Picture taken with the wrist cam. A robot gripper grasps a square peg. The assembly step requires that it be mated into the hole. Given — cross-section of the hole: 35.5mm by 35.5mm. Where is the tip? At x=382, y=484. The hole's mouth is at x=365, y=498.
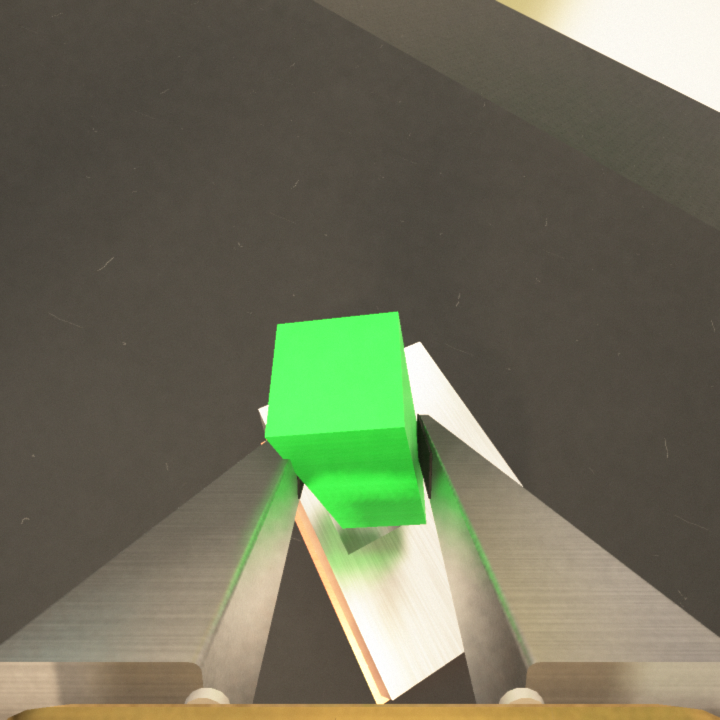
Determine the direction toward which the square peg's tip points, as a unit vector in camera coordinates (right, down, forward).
[0.16, 0.53, 0.83]

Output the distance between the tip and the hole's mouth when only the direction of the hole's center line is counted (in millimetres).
25.2 mm

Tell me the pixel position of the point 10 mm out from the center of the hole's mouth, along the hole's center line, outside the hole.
x=367, y=491

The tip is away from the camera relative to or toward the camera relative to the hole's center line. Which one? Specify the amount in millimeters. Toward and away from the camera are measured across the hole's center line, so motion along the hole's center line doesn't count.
Toward, 0.5 mm

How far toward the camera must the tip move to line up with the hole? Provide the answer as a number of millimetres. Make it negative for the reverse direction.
-0.5

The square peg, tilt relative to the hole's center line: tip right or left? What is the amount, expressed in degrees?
Right, 12°

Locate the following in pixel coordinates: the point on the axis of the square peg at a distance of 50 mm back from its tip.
x=362, y=436

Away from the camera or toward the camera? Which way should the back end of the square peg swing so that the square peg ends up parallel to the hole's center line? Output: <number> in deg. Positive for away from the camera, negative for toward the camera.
4

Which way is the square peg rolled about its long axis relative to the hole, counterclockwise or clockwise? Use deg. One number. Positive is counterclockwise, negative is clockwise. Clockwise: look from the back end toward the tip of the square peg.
-28

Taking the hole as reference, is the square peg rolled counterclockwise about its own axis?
No
